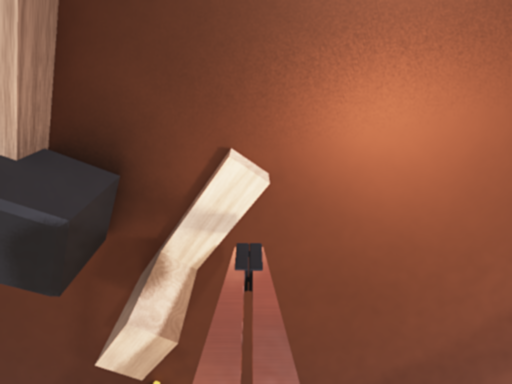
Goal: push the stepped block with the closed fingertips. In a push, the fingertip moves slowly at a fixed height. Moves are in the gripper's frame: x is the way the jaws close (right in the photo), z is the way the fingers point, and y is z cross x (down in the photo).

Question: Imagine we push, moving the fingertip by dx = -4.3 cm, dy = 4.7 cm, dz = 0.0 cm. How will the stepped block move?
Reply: It slides, and turns clockwise by about 15° (seen from above).

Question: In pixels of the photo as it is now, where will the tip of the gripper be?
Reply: [178, 311]

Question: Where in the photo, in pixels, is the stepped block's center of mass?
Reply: [171, 277]

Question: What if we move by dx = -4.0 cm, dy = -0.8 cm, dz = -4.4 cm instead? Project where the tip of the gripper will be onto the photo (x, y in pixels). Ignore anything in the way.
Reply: [135, 320]

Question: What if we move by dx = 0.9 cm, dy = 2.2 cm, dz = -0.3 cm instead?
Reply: [263, 287]
